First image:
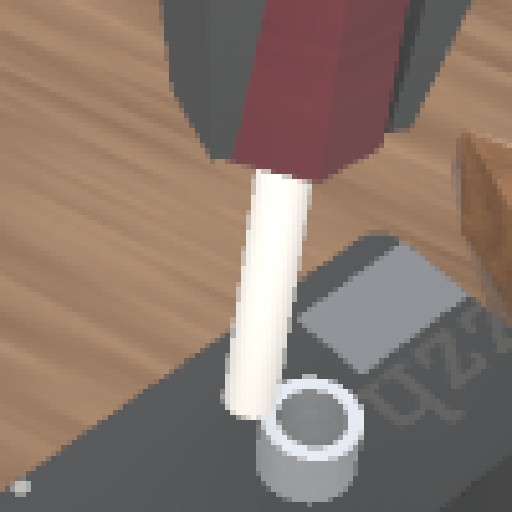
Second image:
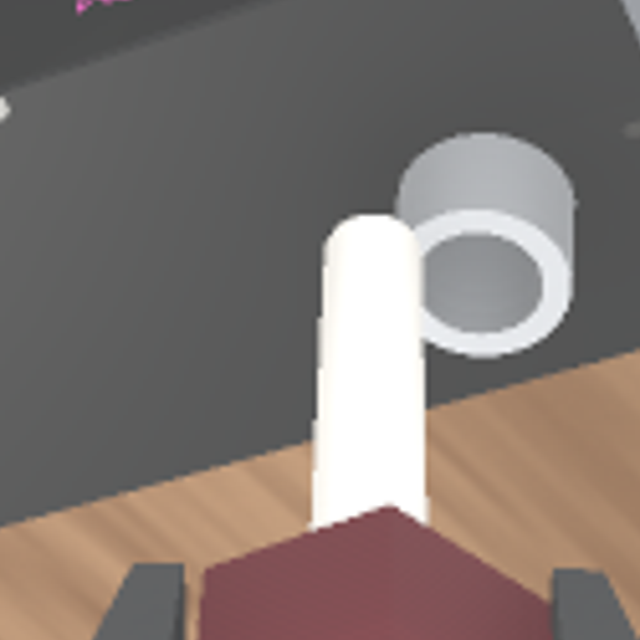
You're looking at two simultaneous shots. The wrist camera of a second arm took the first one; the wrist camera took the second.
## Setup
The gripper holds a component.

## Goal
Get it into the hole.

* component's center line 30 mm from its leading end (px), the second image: (368, 560)

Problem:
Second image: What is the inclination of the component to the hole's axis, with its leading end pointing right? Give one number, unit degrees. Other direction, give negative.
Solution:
-4

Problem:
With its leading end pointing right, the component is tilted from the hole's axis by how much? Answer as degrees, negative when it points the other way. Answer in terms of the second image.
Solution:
-4
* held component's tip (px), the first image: (249, 399)

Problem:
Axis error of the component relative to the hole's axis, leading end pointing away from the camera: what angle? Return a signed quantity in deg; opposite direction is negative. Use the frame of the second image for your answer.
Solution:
8
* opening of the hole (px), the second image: (479, 284)
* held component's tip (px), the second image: (373, 256)
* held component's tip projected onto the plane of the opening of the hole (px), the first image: (248, 409)
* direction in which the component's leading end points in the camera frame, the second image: [0.01, -0.44, 0.90]
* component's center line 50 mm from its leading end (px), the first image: (306, 28)
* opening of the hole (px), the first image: (312, 418)

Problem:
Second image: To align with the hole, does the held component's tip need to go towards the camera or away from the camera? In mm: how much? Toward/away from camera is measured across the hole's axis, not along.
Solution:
away, 2.6 mm
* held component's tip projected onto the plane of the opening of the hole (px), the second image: (375, 238)

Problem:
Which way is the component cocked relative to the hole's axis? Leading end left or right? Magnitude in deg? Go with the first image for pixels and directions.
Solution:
0°
